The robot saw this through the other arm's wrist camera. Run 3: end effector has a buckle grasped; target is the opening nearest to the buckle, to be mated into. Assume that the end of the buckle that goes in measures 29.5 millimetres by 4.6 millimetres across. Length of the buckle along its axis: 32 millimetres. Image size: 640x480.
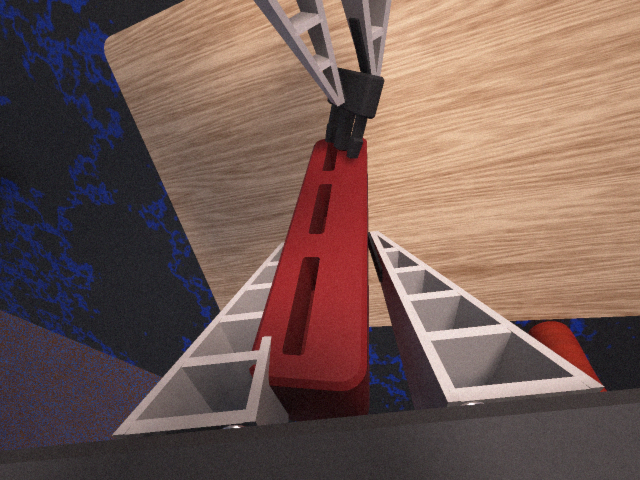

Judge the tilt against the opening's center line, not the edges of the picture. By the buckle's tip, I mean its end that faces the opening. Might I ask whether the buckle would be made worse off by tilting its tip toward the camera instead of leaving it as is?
Yes
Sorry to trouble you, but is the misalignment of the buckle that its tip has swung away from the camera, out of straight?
No
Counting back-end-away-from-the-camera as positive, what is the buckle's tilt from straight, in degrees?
11 degrees
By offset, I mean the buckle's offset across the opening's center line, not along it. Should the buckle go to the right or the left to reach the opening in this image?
The left
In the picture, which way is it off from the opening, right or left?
right
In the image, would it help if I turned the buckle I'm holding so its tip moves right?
Yes
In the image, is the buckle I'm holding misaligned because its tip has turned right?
No
